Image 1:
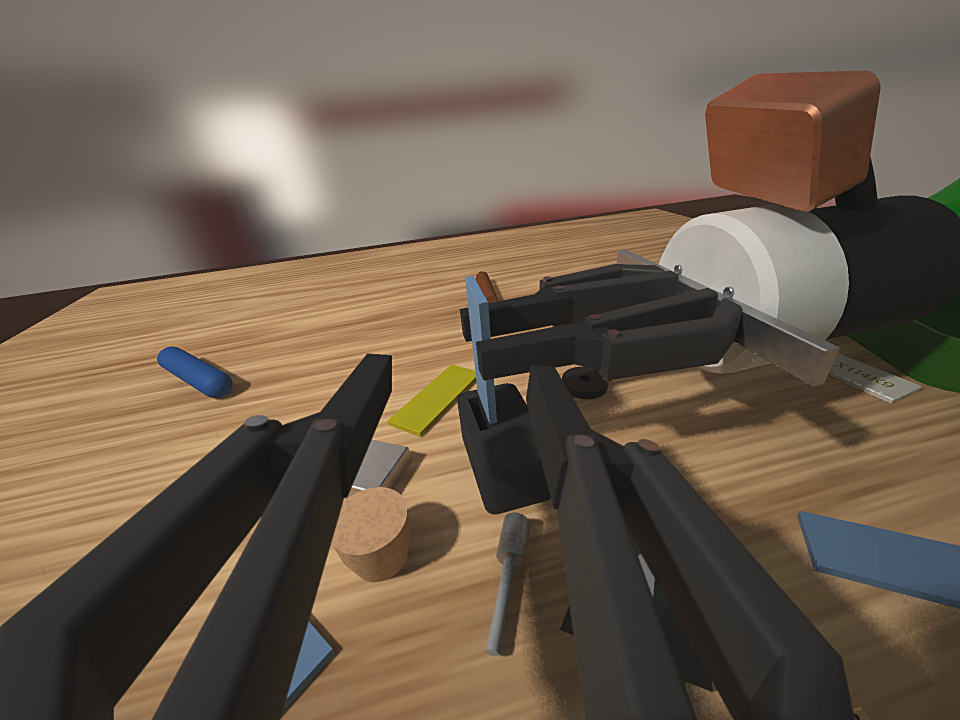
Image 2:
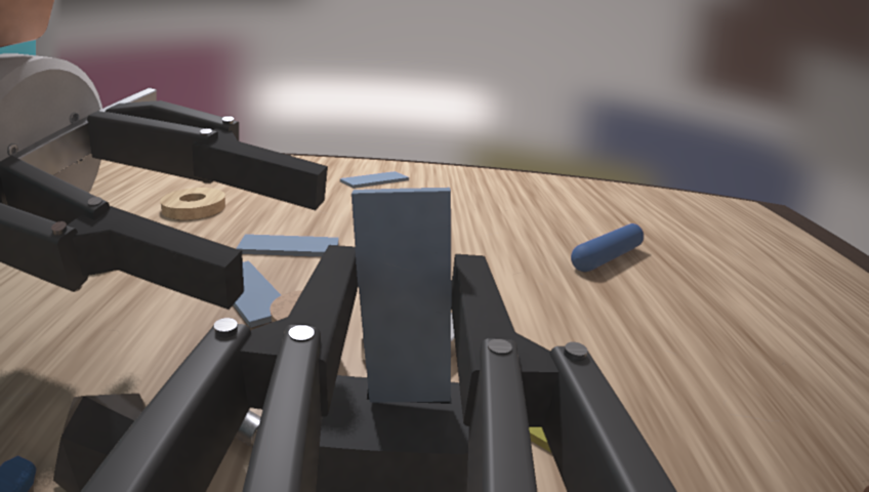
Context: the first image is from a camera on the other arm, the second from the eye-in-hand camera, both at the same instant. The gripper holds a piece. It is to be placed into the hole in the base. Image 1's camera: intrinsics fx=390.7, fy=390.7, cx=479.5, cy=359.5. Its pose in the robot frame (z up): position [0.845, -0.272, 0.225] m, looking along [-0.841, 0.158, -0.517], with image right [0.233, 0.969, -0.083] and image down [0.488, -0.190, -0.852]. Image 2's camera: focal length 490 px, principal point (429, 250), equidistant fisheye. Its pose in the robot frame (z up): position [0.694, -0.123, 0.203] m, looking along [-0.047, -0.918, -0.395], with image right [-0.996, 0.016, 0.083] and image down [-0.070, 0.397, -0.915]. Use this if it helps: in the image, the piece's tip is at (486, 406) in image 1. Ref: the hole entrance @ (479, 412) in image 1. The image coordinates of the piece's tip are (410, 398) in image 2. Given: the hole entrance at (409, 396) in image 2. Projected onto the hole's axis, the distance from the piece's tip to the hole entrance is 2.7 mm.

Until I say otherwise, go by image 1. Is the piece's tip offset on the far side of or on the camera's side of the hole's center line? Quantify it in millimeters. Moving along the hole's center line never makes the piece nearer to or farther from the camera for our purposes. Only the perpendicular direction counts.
far side, 1 mm
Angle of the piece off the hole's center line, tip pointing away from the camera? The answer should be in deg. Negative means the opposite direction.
6
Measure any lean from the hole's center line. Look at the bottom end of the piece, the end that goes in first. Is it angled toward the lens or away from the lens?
away
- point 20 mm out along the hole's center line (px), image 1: (475, 380)
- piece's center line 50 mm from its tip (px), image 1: (479, 323)
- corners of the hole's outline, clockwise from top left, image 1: (467, 398), (478, 396), (491, 428), (480, 431)
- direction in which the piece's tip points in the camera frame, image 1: [0.08, 0.80, 0.60]
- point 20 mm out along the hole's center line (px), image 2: (413, 346)
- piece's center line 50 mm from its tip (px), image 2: (403, 251)
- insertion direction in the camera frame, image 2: [-0.08, 0.92, 0.39]
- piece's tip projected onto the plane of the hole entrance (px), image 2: (409, 405)
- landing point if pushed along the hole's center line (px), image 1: (487, 410)
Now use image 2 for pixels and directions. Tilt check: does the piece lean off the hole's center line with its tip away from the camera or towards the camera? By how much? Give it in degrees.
towards, 1 degree
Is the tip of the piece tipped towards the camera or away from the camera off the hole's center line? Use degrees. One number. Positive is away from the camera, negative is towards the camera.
-1
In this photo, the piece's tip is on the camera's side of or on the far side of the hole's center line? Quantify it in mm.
camera's side, 4 mm
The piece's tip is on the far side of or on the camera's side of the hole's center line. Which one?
camera's side
